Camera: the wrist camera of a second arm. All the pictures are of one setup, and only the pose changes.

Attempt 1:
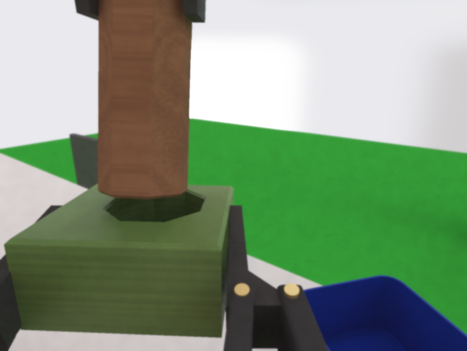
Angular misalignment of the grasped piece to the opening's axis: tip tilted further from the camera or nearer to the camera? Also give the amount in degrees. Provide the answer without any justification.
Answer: nearer, 9 deg
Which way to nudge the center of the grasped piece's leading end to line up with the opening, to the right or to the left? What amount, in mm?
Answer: right, 5.1 mm
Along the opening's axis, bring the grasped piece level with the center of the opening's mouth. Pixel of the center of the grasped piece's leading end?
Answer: (145, 202)
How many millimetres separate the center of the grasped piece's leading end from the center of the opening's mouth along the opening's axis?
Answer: 4.5 mm

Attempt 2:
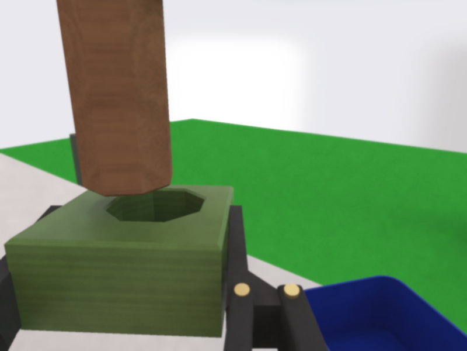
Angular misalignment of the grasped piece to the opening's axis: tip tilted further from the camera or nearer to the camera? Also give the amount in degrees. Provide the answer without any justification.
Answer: further, 2 deg
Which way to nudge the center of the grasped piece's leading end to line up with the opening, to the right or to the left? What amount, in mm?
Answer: right, 10.3 mm
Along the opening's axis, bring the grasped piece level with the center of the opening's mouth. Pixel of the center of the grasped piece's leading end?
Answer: (132, 202)
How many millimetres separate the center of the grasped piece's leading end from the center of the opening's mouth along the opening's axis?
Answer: 8.9 mm

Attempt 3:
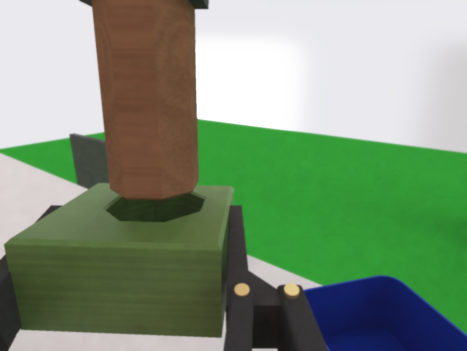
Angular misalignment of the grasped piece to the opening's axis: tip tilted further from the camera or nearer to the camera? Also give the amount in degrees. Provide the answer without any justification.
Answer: 0 deg
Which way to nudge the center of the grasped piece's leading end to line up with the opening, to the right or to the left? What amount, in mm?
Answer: 0.0 mm
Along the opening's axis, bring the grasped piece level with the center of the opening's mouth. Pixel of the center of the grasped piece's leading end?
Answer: (157, 202)
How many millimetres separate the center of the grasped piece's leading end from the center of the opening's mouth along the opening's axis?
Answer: 6.9 mm

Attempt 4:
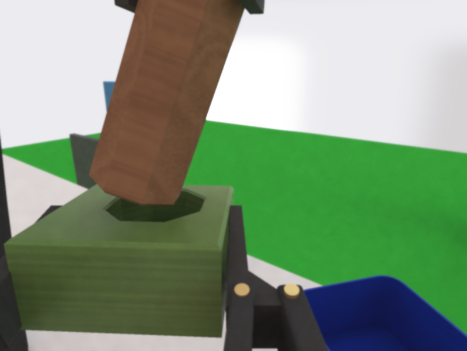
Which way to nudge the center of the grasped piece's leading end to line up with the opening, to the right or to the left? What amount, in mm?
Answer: right, 8.1 mm
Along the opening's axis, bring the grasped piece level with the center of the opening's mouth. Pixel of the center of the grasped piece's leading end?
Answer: (137, 206)
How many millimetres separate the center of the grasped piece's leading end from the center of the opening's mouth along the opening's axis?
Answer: 8.2 mm

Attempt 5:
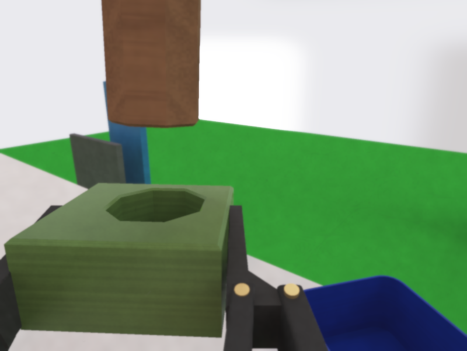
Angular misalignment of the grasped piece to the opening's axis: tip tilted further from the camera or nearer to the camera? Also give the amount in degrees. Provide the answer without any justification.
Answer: further, 1 deg
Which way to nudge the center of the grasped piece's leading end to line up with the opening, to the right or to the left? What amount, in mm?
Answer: left, 1.4 mm
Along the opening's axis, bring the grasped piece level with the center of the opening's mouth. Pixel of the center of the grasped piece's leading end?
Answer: (160, 200)
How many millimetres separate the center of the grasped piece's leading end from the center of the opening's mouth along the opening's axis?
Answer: 34.2 mm

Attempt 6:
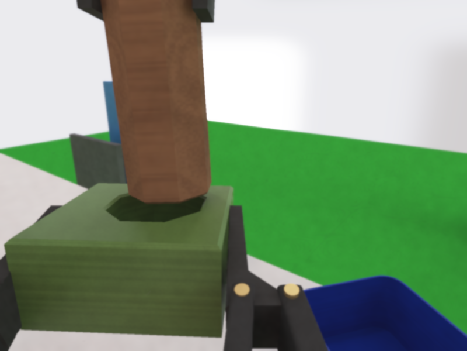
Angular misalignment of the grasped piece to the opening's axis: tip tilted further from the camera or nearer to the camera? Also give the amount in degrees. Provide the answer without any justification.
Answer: further, 1 deg
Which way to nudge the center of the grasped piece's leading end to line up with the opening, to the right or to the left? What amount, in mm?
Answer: left, 6.6 mm
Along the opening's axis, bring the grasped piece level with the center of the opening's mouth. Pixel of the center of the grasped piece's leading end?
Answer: (172, 197)
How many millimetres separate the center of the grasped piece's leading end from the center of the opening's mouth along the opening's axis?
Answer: 3.5 mm

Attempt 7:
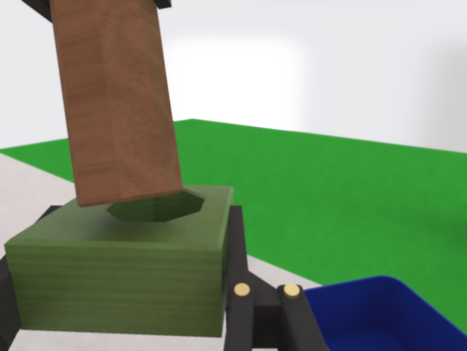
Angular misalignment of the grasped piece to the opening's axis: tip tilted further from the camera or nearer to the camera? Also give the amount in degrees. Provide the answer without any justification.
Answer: nearer, 18 deg
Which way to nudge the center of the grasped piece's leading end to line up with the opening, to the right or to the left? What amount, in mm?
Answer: right, 9.5 mm
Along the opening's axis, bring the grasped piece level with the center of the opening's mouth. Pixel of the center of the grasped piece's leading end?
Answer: (134, 223)
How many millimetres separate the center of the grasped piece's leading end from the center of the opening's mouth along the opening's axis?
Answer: 9.1 mm

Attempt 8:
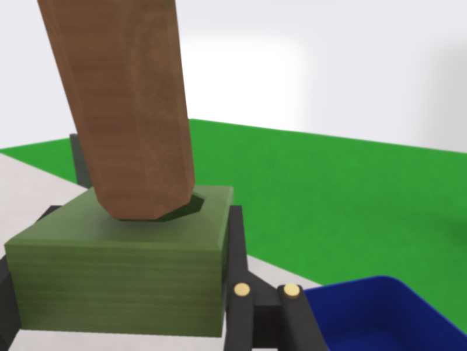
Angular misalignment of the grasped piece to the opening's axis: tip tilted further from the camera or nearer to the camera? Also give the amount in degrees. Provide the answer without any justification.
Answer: further, 14 deg
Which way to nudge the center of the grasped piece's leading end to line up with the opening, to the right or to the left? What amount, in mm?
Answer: right, 3.0 mm
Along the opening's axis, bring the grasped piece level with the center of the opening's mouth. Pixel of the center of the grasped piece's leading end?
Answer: (150, 214)
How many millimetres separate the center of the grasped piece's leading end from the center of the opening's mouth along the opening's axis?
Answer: 8.3 mm
